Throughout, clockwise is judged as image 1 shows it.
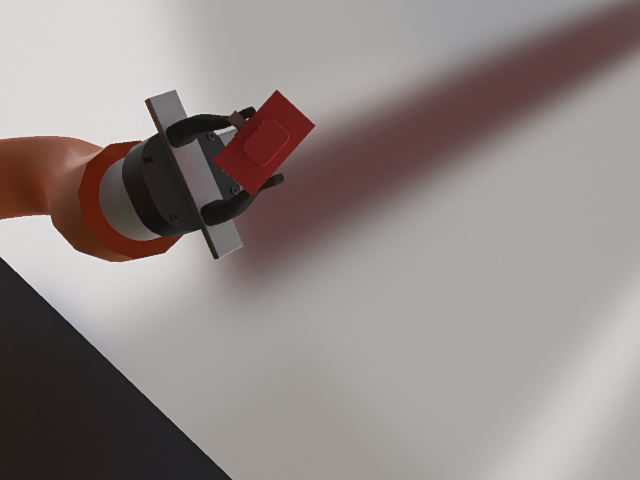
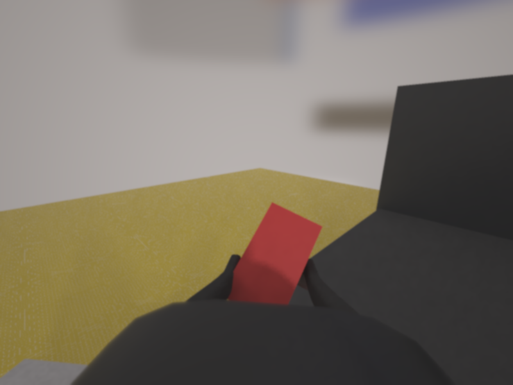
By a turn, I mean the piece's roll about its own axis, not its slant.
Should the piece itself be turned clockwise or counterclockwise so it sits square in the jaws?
clockwise
